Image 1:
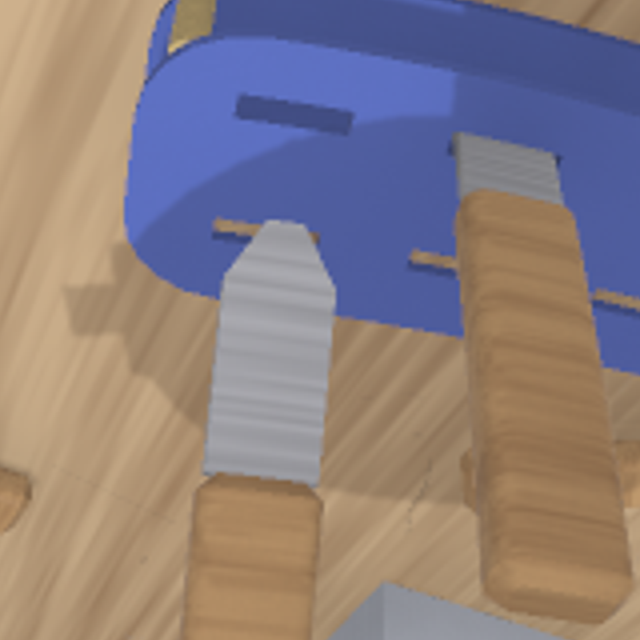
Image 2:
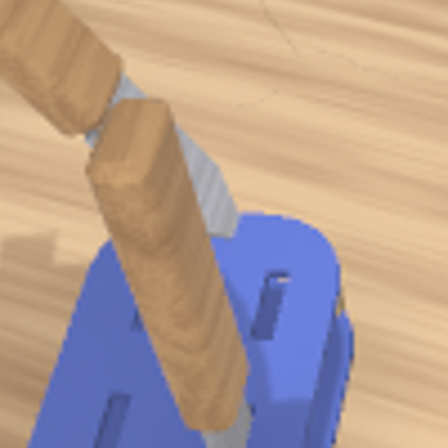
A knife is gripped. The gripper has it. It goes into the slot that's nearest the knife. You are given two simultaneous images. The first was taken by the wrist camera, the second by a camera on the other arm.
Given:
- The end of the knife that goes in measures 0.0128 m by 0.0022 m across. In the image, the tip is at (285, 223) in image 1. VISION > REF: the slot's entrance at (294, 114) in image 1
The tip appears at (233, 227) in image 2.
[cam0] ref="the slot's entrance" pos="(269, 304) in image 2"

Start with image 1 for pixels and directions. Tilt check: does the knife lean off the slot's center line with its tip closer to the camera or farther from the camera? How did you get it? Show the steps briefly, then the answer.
If it were straight, the knife would be seen about 39° from end-on
It's seen about 67° from end-on
Its rear end leans 67 - 39 = 28° farther from the camera, so its tip points closer to the camera
Answer: Closer
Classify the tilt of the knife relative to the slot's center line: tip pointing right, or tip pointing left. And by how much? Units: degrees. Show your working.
Tip at (285, 223)
30 mm back along its center line: (261, 468)
If it were straight, that would be at (276, 407)
The difference has a component of 13.5 px left
At about 9.47 px/mm, that's 13.5 / 9.47 = 1.4 mm
Its rear end leans asin(1.4 / 30) = 3° that way, so its tip points right
Answer: 3° right
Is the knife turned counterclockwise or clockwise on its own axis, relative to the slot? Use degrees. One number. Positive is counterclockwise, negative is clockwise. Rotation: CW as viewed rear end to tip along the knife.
-3
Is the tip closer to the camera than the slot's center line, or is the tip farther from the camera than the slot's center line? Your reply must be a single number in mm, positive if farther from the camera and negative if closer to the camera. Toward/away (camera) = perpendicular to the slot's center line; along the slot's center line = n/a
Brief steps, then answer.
Image 1: tip at (285, 223), slot at (294, 114)
Image 2: tip at (233, 227), slot at (269, 304)
Let g be the gap along the axis, d the offset away from image 1's camera, and s the offset to the right in image 1
s ≈ -0.4 mm
In image 1 it looks 13.1 mm out along the axis: 0.56 g + 0.83 d = 13.1
In image 2 it looks -2.3 mm across the axis (right is positive): -0.96 d - 0.28 s = -2.3
Solving: g = 19.7 mm, d = 2.5 mm
Answer: 2.5
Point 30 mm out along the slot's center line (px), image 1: (287, 262)
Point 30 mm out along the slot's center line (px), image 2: (237, 186)
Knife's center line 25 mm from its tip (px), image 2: (130, 131)
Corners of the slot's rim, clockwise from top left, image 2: (267, 269), (289, 271), (272, 340), (249, 338)
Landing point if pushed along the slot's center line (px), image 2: (255, 303)
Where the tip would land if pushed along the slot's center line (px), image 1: (290, 129)
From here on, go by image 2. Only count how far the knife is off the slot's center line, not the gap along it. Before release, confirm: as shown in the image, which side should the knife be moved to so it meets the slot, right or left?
Right
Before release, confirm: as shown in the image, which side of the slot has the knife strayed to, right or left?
Left
